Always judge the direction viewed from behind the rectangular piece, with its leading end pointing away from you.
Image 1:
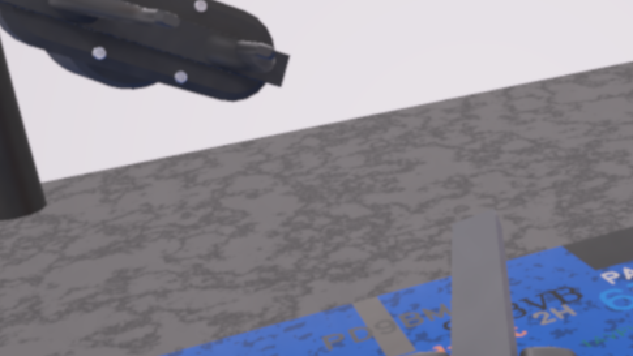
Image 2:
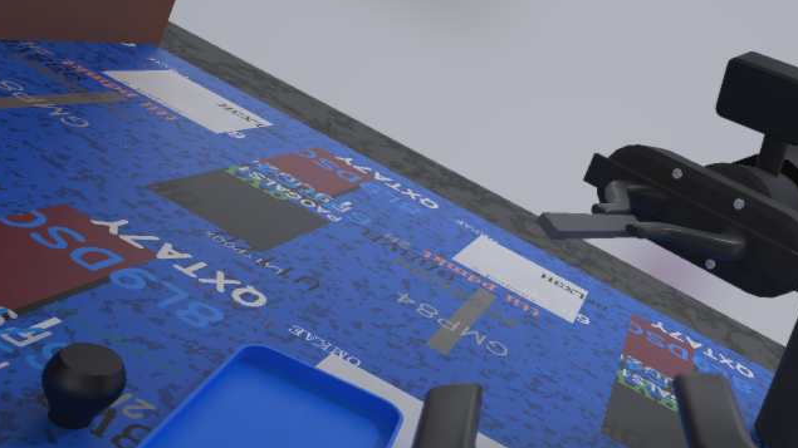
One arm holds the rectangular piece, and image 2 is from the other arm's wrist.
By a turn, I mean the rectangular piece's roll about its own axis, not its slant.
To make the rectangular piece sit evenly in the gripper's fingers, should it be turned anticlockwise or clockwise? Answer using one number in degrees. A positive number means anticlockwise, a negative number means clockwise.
-20

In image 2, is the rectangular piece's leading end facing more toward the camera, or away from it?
toward

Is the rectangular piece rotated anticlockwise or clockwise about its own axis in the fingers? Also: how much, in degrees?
anticlockwise, 20 degrees
